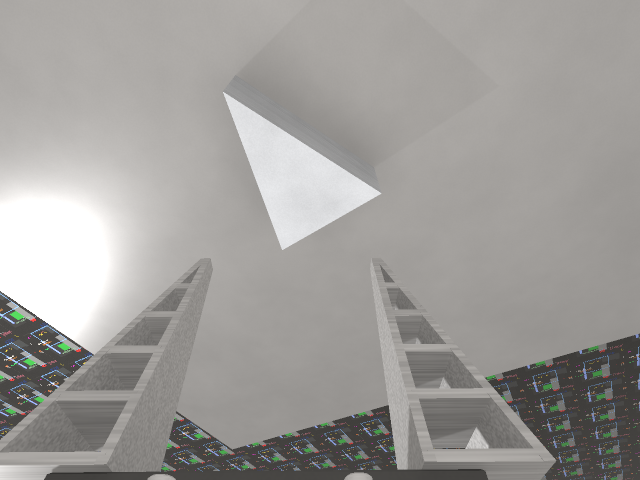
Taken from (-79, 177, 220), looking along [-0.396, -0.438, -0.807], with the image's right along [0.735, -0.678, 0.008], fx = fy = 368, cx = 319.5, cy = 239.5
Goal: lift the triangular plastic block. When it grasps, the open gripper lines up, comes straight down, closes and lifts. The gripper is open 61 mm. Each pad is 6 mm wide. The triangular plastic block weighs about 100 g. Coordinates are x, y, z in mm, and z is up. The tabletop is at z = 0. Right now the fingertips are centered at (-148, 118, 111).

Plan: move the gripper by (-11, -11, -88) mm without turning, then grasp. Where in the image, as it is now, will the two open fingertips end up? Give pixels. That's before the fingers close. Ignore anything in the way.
(249, 189) and (350, 189)

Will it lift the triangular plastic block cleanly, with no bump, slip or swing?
No

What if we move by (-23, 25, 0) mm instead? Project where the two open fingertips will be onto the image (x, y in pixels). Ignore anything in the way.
(119, 259) and (280, 258)

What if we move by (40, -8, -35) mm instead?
(303, 173) and (446, 173)

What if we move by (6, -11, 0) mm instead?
(243, 271) and (399, 270)

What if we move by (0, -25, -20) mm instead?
(266, 266) and (399, 266)
